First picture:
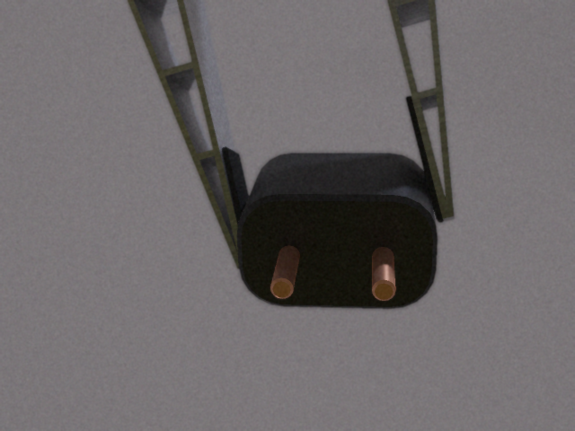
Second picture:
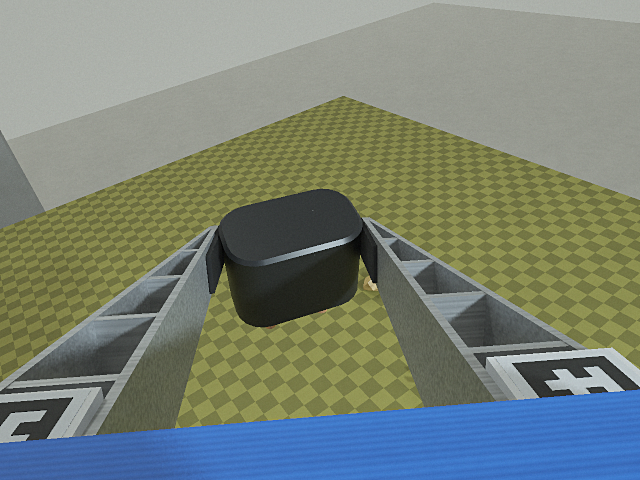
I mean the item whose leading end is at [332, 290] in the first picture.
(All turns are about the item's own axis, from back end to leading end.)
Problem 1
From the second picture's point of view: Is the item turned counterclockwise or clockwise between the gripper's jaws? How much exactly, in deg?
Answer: counterclockwise, 16 degrees

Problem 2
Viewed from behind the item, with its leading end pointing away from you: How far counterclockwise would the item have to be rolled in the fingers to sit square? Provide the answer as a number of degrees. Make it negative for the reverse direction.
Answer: -16

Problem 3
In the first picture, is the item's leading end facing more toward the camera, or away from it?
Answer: toward
